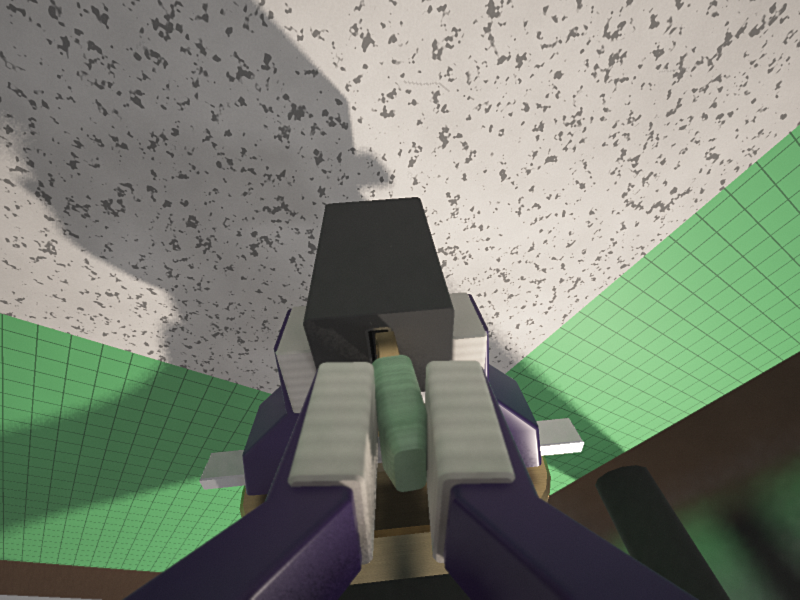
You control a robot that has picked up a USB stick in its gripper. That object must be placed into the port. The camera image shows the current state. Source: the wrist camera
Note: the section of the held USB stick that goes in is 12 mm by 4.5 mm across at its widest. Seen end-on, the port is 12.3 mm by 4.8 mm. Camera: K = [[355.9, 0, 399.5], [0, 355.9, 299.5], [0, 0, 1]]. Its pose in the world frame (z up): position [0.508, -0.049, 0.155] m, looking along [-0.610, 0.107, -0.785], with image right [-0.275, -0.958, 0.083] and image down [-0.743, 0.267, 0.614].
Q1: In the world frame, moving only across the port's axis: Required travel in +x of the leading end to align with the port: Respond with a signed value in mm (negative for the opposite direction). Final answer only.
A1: 0.5
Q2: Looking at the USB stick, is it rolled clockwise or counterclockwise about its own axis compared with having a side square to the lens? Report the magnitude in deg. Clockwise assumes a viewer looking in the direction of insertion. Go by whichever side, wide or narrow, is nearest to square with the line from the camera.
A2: clockwise, 6°
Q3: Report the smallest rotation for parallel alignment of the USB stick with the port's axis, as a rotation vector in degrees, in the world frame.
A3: [-8, -11, 0]
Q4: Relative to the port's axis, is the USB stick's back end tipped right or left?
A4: right
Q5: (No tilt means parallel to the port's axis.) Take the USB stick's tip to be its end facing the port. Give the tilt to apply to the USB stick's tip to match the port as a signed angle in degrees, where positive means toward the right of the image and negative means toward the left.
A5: +5°
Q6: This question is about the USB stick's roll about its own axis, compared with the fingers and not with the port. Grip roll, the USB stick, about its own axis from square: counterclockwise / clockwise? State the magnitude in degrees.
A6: counterclockwise, 2°
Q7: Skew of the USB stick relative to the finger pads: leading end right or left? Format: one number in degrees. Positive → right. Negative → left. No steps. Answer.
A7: -8
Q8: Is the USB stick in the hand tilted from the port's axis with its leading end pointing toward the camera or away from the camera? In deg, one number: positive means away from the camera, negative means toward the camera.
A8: 13
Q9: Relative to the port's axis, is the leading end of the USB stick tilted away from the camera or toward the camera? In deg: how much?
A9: away, 13°
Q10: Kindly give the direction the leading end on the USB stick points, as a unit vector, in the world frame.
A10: [-0.17, 0.13, -0.98]
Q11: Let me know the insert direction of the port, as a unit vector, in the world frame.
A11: [0.02, -0.01, -1.00]
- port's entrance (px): (380, 347)
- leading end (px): (385, 352)
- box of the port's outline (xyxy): [367, 328, 391, 365]
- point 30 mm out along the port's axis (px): (386, 471)
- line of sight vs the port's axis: 47°
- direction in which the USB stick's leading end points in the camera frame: [-0.15, -0.44, 0.88]
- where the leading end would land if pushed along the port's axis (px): (385, 348)
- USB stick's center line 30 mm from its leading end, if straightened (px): (394, 479)
